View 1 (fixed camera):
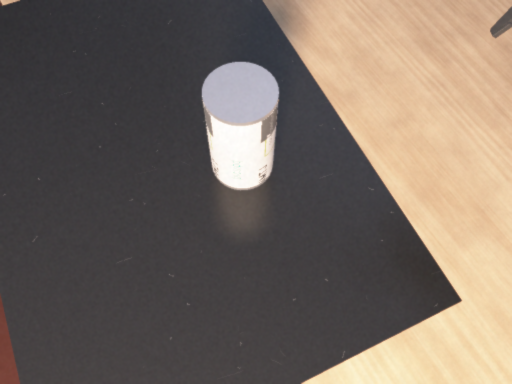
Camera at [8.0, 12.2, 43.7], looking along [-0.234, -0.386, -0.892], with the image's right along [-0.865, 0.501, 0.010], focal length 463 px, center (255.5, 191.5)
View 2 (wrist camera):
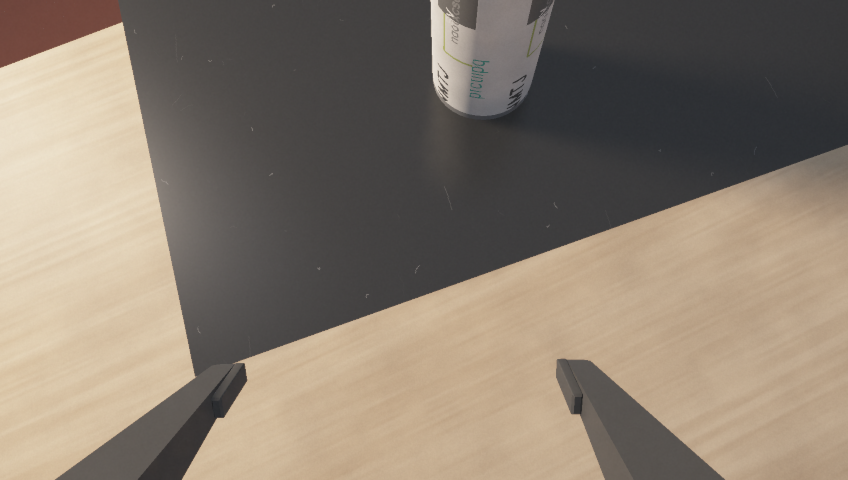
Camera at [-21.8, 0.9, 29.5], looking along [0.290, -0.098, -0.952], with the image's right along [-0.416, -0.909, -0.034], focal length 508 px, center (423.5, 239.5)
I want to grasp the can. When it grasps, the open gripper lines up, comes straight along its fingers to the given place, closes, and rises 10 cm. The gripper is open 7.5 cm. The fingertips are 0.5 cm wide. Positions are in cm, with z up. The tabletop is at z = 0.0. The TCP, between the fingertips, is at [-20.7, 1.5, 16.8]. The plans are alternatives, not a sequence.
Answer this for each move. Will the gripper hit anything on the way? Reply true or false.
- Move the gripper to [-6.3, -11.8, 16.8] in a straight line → false
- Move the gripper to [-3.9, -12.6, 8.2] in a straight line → true
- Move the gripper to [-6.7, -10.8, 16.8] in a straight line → false
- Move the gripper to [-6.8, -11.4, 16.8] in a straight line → false
